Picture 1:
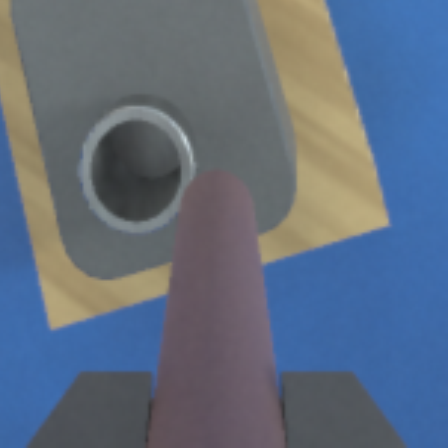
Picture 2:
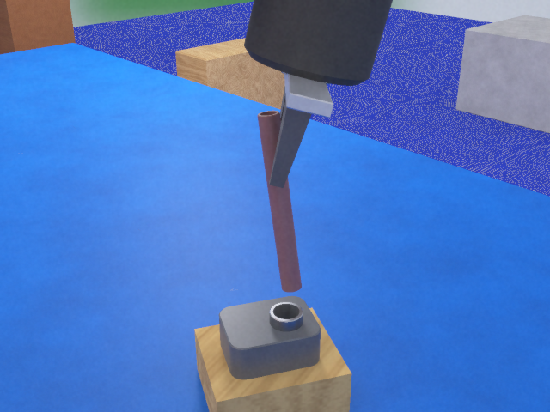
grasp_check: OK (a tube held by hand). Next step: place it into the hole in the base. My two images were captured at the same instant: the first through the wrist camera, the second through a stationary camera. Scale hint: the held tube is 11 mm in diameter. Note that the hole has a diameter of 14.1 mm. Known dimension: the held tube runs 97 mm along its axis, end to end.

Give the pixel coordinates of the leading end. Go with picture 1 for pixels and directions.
(216, 213)

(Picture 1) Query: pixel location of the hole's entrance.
(135, 170)

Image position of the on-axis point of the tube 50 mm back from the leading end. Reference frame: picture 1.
(216, 355)

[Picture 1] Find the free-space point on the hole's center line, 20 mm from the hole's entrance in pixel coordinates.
(113, 225)

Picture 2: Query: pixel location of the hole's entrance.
(286, 311)

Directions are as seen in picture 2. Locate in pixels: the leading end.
(291, 287)

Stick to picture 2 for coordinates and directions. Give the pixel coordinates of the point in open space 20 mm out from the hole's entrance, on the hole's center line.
(286, 279)

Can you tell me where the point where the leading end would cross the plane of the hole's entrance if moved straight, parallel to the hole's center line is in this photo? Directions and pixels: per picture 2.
(291, 297)

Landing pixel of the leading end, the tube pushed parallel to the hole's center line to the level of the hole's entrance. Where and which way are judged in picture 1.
(219, 195)

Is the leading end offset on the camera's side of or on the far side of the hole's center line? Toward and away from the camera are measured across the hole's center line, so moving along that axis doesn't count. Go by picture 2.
Far side

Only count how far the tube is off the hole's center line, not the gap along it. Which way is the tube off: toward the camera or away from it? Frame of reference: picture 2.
Away from the camera, 13.0 mm.

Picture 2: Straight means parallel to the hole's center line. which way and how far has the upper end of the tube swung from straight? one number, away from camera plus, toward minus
+3.8°

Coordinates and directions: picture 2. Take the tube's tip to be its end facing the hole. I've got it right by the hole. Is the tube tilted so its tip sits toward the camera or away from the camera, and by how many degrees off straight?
Tip toward the camera, 3.8°

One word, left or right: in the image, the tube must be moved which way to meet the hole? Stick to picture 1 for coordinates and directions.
left

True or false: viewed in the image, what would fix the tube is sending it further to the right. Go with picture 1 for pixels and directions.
False

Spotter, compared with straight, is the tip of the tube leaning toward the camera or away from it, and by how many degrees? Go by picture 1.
Away from the camera, 7.9°

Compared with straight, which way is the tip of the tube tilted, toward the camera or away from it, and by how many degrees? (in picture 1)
Away from the camera, 7.9°
